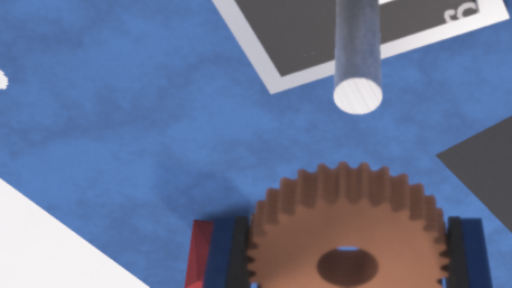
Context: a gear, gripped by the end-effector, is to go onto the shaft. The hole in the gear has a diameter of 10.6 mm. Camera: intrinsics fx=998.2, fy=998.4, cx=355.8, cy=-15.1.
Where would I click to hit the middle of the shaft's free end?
(357, 96)
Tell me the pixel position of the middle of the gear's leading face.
(348, 230)
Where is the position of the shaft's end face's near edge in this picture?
(358, 78)
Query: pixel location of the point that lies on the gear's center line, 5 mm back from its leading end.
(347, 253)
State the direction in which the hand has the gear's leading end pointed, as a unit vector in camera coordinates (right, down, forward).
[0.00, -0.58, 0.81]
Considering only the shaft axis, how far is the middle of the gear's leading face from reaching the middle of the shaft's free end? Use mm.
39.3 mm
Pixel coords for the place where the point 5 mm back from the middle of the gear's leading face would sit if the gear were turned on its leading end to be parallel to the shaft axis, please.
(347, 253)
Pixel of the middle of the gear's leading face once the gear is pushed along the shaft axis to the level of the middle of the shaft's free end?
(349, 82)
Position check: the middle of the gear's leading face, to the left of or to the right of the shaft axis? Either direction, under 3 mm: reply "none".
none
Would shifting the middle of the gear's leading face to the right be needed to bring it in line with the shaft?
Yes
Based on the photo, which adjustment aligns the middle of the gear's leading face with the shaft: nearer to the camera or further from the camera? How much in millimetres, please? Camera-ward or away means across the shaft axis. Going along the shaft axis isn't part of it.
Further, 3.8 mm
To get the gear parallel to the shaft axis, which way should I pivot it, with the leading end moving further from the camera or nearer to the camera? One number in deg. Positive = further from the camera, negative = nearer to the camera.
0
